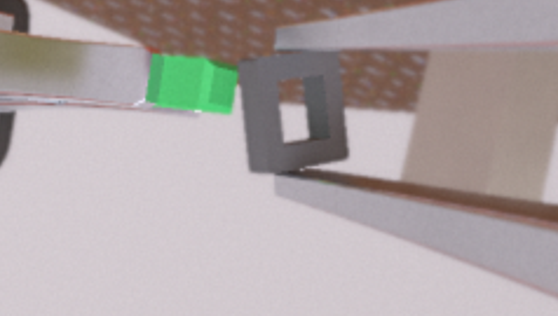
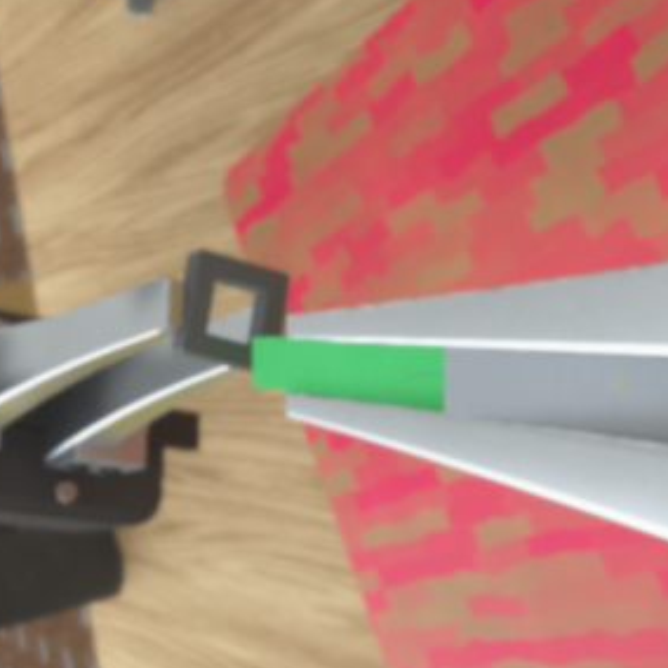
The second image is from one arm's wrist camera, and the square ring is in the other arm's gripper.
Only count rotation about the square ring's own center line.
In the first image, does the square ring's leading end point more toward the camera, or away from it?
away
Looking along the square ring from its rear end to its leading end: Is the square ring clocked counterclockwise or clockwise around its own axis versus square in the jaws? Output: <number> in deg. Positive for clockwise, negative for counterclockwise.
-4.3
